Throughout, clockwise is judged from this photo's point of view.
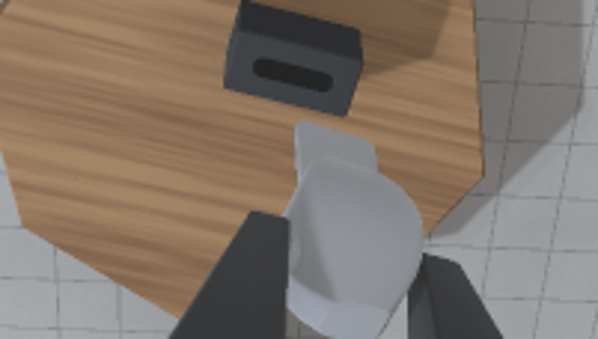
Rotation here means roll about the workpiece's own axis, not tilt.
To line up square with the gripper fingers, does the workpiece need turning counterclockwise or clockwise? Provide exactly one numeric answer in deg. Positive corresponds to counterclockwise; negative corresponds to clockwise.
7
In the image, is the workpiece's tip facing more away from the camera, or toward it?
away
